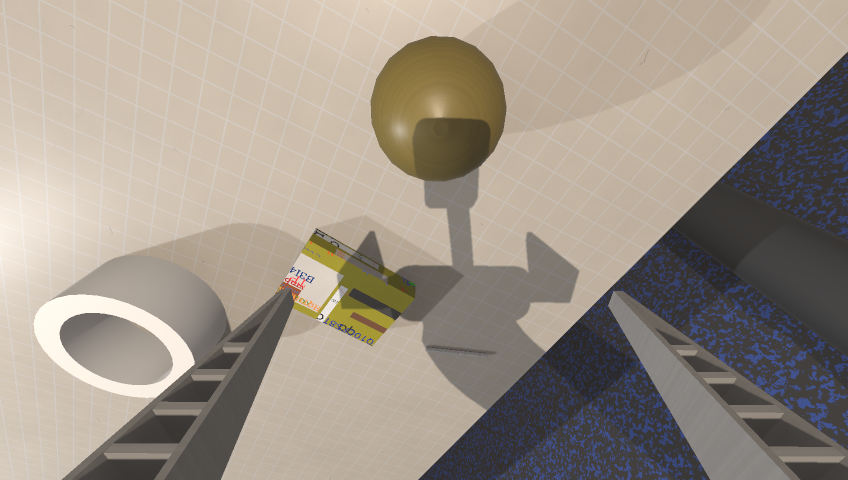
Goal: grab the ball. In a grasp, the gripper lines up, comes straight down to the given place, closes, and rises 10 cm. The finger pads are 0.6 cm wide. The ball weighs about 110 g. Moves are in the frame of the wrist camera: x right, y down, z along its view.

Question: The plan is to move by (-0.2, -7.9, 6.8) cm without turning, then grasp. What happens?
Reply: It's held firmly, and lifts cleanly.

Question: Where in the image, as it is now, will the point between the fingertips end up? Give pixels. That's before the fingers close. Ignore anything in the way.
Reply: (436, 126)

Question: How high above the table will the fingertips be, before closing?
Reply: 3.6 cm

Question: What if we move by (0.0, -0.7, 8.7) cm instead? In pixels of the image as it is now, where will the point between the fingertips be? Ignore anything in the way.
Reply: (439, 260)
